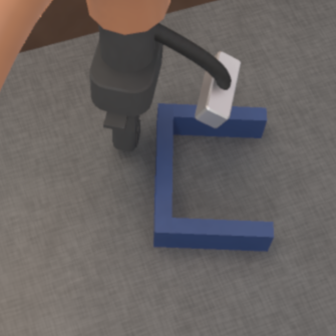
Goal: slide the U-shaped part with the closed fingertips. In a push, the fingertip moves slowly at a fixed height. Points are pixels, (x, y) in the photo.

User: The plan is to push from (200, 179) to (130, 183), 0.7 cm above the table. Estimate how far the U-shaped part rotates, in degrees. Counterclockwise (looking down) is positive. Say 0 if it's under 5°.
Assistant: 0
